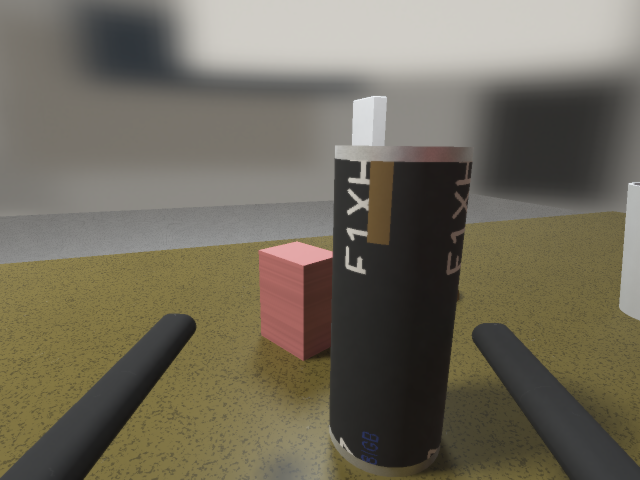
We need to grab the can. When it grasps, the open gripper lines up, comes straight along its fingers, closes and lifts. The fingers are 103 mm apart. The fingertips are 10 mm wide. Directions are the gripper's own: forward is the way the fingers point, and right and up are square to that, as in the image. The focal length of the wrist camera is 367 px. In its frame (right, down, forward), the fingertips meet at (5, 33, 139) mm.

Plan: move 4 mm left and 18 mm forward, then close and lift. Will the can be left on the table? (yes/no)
yes

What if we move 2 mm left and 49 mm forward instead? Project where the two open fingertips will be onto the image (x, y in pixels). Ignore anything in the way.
(228, 279) and (431, 284)

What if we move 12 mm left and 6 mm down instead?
(166, 337) and (435, 345)
